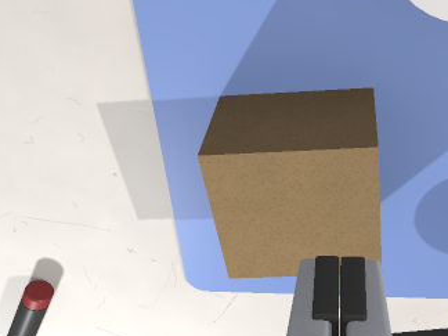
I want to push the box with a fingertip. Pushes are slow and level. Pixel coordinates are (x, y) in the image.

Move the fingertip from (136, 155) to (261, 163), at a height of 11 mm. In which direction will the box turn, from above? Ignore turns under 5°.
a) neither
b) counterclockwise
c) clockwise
a
